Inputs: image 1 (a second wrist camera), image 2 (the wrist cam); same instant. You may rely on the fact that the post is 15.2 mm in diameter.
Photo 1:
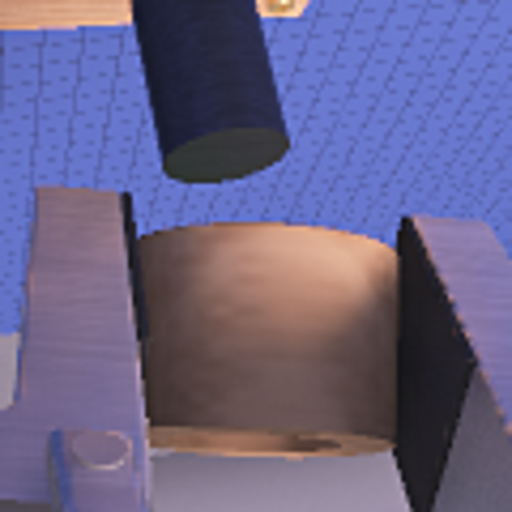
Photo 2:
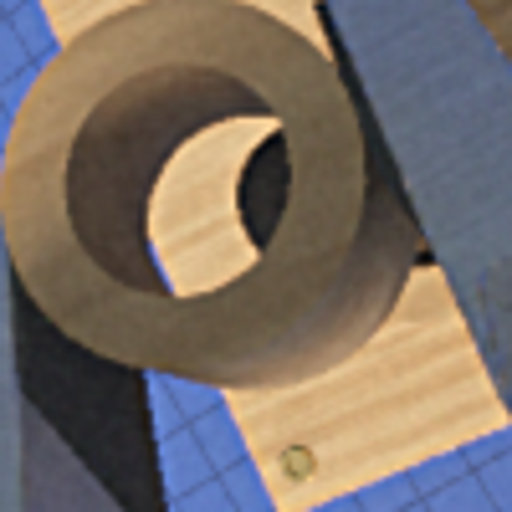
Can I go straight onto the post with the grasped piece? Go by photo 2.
No. Swing the grasped piece's rear end 12 degrees toward the bottom of the picture and 8 degrees away from the viewer, pivoting on its leading end. Then slide it straight on.
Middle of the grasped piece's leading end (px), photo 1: (261, 255)
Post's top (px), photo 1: (226, 156)
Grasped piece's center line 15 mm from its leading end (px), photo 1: (256, 387)
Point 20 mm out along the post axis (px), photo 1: (260, 319)
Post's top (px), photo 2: (308, 199)
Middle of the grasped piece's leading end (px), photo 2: (249, 220)
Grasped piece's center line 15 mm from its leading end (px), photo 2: (198, 191)
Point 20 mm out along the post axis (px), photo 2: (228, 212)
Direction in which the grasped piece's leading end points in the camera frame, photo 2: [0.43, 0.23, 0.87]
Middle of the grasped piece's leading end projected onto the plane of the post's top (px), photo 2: (299, 211)
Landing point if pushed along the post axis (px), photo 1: (239, 153)
